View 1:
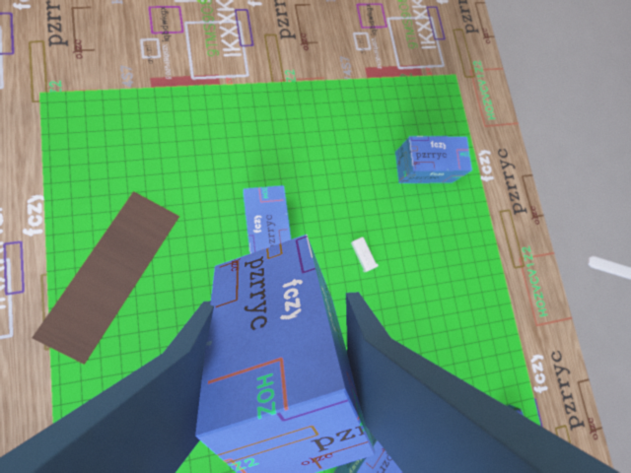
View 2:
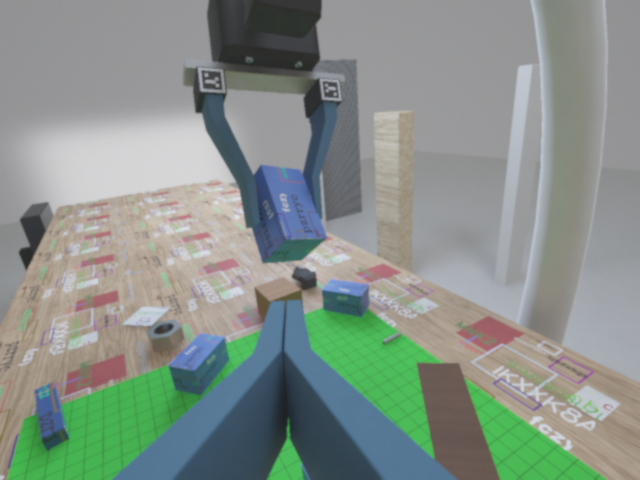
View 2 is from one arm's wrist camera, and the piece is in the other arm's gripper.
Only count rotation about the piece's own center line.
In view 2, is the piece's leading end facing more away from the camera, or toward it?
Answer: toward
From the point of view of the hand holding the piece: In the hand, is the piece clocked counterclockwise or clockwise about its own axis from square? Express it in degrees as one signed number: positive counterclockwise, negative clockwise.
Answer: 16
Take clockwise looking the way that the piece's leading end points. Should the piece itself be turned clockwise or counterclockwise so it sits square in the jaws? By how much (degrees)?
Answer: clockwise, 16°
